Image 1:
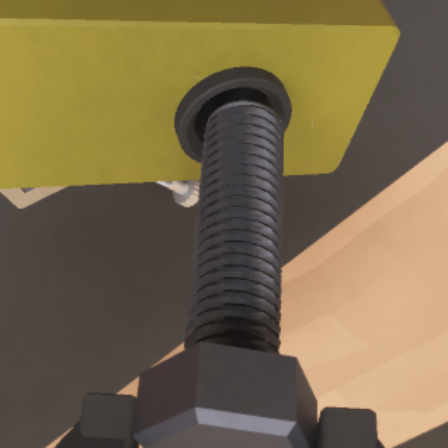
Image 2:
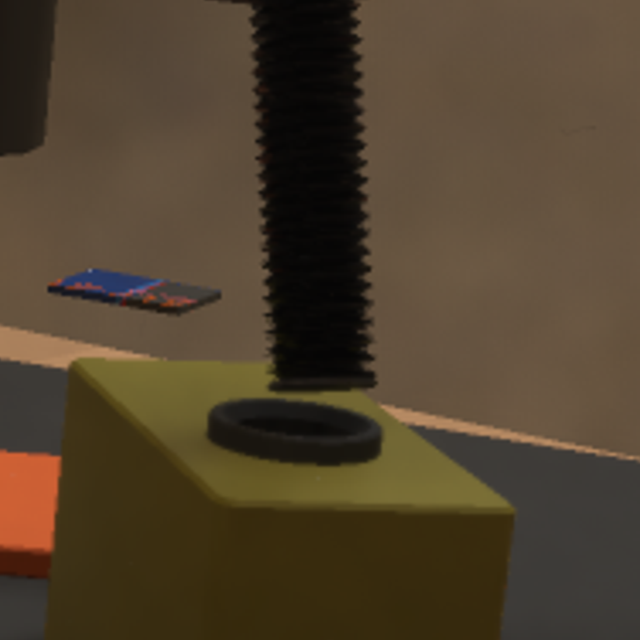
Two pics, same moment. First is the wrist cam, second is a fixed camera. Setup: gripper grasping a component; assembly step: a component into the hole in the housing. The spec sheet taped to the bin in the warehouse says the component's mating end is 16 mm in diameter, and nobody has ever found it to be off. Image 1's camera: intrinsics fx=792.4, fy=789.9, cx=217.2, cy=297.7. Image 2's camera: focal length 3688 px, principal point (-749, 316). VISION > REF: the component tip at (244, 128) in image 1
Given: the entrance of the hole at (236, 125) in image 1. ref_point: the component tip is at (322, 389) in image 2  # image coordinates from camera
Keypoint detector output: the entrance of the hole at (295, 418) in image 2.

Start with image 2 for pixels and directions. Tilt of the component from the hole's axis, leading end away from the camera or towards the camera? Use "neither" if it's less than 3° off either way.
Towards
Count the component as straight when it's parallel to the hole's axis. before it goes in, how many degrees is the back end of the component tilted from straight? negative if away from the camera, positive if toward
-17°
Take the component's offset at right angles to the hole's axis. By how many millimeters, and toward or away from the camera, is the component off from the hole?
1 mm away from the camera.
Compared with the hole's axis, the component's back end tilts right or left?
Left
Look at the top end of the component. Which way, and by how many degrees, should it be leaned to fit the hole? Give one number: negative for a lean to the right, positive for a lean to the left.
-8°
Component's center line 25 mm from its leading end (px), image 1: (239, 224)
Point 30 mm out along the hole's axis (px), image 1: (280, 237)
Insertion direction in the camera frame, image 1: [-0.26, -0.81, 0.52]
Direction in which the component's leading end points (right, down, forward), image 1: [0.06, -0.83, 0.56]
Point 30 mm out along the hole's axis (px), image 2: (317, 215)
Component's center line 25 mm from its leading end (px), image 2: (314, 217)
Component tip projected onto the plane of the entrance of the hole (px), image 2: (318, 418)
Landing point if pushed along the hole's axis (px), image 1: (238, 113)
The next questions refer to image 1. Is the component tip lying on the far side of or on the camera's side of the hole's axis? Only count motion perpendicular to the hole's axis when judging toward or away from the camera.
Camera's side
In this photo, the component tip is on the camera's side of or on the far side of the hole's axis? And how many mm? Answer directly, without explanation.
3 mm to the camera's side
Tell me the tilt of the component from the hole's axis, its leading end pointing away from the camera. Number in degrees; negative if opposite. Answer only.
7
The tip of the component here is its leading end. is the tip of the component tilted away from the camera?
yes
